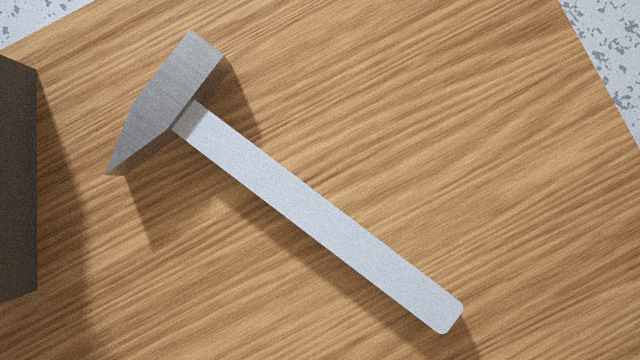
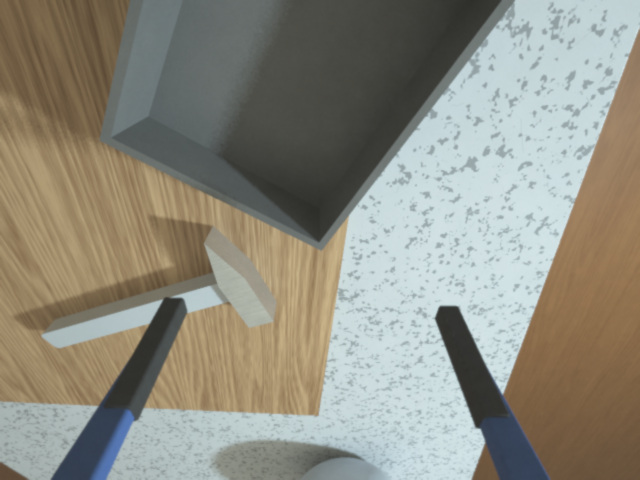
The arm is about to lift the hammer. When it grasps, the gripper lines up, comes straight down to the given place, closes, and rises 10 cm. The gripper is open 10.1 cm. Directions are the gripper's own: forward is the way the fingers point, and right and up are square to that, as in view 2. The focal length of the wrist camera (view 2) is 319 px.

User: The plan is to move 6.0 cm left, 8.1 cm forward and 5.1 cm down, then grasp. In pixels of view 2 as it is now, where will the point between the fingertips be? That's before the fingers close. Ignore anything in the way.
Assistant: (227, 269)

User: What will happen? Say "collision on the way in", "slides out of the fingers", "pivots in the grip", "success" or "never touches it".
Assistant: success

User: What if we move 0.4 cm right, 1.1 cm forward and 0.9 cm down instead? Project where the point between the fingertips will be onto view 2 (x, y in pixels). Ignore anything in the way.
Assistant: (321, 304)

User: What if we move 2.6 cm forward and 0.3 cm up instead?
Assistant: (313, 262)

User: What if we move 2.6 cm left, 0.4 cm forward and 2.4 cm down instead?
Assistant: (254, 337)

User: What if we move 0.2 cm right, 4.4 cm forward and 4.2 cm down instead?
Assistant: (315, 303)

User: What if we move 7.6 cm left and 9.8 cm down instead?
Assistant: (176, 423)

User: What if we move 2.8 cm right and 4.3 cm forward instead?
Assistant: (368, 247)

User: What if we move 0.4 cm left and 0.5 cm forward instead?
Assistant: (302, 298)

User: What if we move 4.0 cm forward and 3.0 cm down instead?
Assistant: (312, 292)
